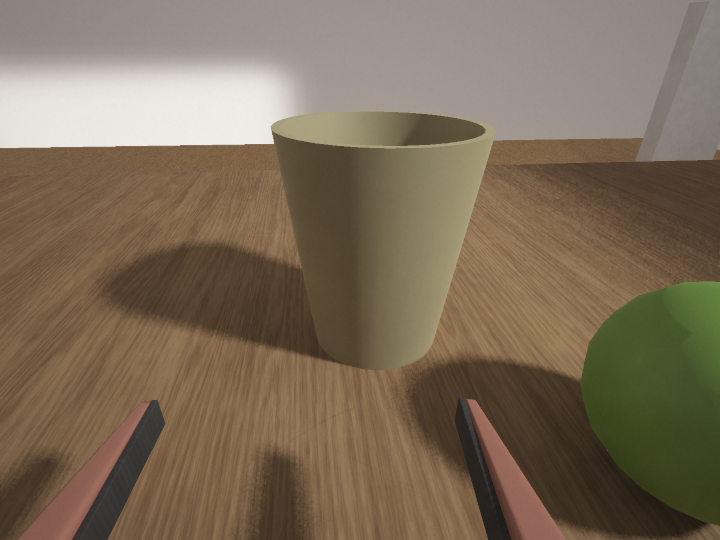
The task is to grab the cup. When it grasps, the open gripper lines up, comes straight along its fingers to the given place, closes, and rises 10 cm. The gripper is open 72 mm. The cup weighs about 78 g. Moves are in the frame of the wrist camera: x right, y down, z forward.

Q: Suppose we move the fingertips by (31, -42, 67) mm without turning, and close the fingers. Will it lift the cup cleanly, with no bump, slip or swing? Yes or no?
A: No

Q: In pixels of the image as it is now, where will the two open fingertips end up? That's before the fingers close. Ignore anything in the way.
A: (317, 250) and (490, 250)

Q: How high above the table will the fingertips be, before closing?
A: 52 mm

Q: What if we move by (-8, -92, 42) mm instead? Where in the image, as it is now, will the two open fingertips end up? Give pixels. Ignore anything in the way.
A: (201, 106) and (405, 108)

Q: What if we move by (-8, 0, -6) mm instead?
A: (113, 420) and (427, 417)

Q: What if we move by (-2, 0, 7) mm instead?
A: (169, 401) and (442, 398)

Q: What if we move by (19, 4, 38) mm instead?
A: (273, 382) and (483, 380)

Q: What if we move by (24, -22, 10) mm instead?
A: (270, 316) and (534, 315)

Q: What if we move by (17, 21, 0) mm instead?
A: (230, 498) and (522, 494)
